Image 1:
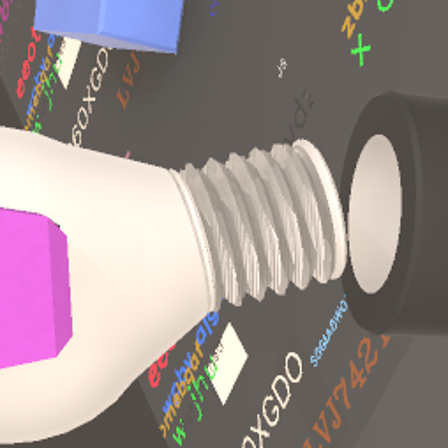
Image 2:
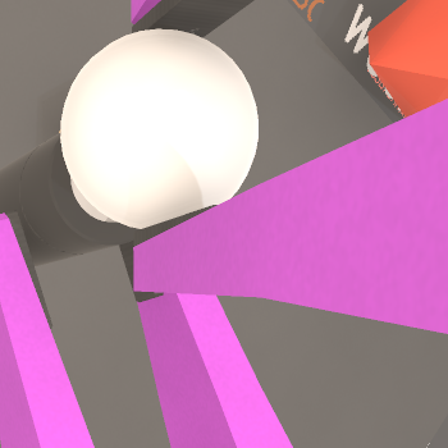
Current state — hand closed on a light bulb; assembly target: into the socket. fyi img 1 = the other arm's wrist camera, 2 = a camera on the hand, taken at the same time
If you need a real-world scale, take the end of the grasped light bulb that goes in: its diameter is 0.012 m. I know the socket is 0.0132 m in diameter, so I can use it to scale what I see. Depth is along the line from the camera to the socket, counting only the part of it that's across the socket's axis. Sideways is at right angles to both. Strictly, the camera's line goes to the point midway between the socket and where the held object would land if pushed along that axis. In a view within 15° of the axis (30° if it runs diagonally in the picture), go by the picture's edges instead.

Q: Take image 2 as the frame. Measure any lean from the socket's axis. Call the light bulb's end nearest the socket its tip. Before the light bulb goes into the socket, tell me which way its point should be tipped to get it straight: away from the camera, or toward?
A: Toward
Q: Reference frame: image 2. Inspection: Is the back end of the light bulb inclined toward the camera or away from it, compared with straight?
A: The back end is inclined 15° toward the camera.
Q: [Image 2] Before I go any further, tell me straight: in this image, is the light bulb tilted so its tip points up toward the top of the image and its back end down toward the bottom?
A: No
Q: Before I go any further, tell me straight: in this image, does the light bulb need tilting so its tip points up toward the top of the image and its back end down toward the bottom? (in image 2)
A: Yes
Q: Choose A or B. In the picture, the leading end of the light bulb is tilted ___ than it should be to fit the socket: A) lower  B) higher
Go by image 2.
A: A
